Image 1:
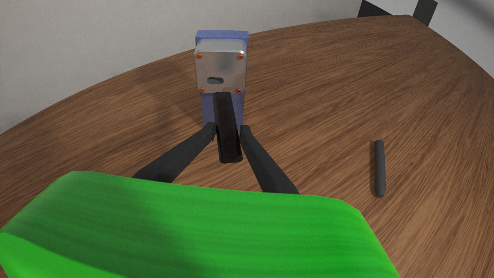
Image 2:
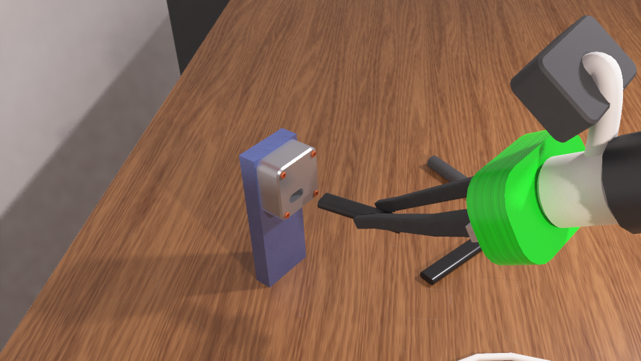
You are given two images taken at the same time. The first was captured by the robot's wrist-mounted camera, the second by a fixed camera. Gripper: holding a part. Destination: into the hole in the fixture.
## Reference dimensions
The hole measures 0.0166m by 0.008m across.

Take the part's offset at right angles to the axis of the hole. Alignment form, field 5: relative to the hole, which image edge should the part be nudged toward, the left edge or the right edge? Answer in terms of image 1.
Left edge
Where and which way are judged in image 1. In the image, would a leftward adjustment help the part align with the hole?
Yes
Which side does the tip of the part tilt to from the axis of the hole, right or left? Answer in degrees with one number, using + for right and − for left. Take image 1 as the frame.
-9
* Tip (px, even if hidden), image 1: (221, 94)
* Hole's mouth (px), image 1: (215, 80)
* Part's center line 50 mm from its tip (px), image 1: (228, 139)
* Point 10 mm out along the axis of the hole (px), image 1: (214, 87)
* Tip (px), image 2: (322, 200)
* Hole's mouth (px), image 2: (296, 195)
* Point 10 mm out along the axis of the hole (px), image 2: (306, 200)
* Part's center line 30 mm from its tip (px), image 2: (356, 210)
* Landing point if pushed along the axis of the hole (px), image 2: (302, 191)
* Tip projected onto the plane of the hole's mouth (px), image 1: (223, 80)
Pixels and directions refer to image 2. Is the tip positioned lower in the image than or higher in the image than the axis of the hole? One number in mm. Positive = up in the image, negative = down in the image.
5.5
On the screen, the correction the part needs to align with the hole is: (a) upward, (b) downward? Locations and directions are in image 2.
(b) downward
